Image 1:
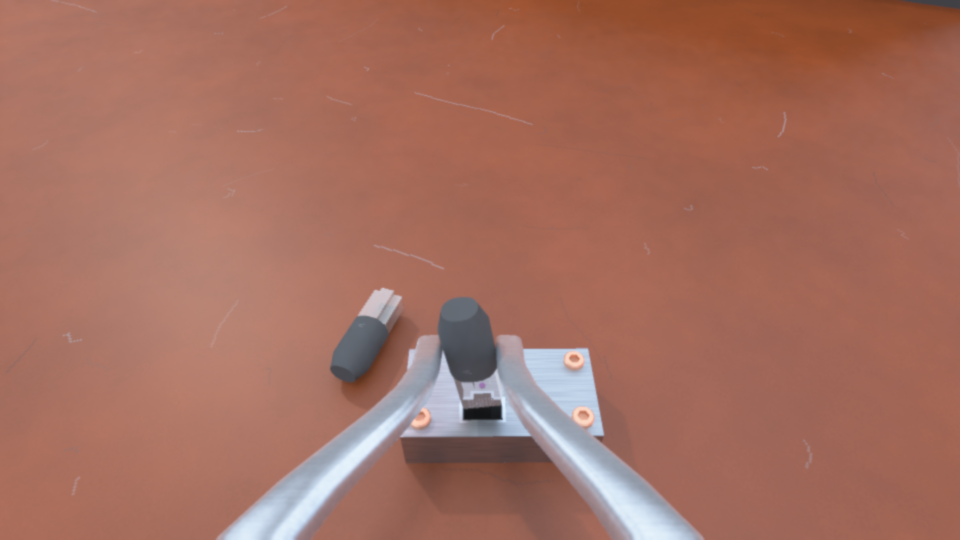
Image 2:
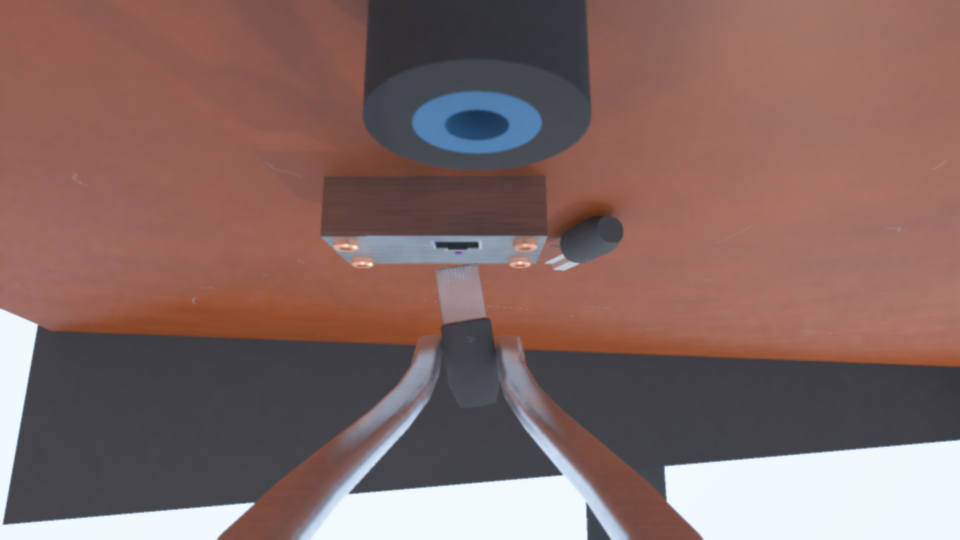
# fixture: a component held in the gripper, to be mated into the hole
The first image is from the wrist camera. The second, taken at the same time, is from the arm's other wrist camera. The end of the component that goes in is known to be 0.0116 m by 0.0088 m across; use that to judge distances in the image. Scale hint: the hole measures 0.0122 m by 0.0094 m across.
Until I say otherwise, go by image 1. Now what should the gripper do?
Swing the component's tail end 9 deg right and 4 deg to the near side, pivoting on its tip. Then guide it straight in.
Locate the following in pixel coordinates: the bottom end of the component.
[482, 398]
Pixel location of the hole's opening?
[482, 409]
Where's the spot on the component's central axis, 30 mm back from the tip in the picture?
[464, 328]
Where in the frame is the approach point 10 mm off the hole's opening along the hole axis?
[482, 391]
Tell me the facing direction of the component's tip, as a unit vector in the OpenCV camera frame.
[0.16, 0.75, 0.64]
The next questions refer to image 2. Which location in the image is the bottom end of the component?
[456, 267]
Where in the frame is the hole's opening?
[456, 244]
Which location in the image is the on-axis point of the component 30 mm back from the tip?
[474, 377]
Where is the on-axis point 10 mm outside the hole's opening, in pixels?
[456, 280]
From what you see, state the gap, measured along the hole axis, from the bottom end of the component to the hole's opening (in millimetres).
6.6 mm
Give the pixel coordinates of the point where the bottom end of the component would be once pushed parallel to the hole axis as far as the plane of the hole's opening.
[456, 244]
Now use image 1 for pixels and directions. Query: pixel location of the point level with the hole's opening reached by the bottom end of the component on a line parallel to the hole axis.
[482, 409]
